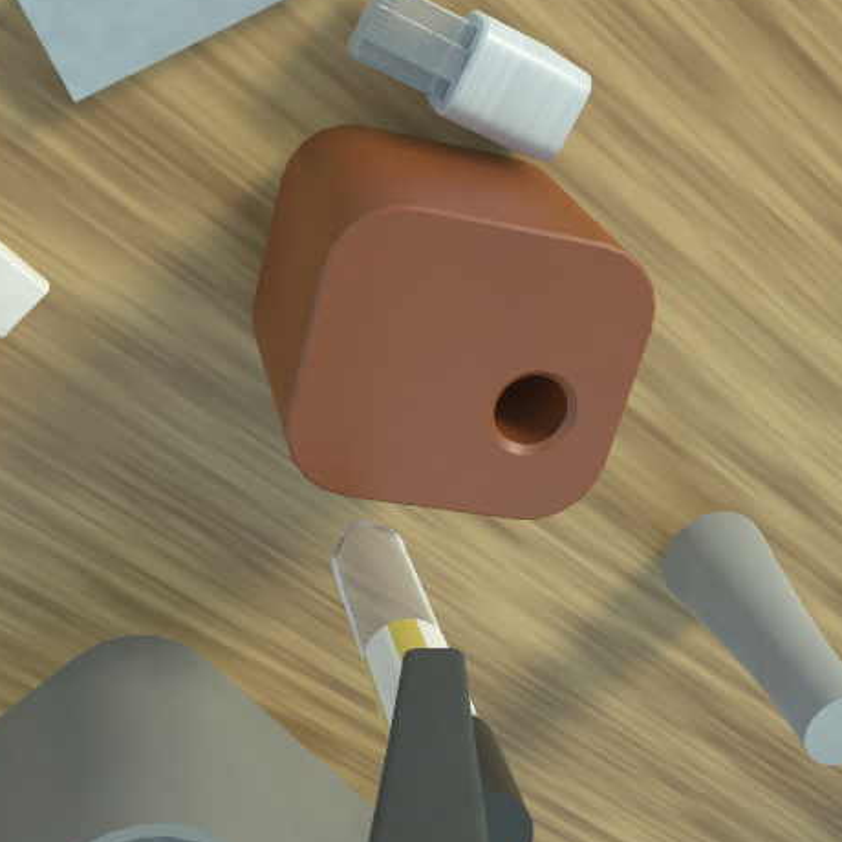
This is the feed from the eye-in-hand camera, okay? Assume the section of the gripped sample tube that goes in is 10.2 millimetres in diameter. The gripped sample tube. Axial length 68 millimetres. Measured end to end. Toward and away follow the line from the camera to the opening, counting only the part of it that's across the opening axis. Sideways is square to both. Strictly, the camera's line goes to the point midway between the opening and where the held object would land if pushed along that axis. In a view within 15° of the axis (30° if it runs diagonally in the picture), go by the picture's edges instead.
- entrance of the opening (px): (533, 413)
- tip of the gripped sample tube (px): (357, 527)
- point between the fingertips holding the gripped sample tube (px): (434, 727)
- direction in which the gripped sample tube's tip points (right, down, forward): [-0.21, -0.43, 0.88]
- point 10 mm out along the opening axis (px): (553, 444)
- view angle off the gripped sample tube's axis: 29°
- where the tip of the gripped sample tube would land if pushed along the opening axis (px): (354, 517)
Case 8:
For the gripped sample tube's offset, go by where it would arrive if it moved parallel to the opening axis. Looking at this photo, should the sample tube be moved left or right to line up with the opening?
It should be moved right.
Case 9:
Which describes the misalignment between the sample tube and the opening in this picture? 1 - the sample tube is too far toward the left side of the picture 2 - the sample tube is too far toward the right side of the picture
1
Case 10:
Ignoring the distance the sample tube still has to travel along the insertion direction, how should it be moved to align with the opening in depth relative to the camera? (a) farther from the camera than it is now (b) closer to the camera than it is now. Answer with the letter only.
b
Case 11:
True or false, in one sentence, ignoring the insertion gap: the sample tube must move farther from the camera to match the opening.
False, it must not move farther from the camera.
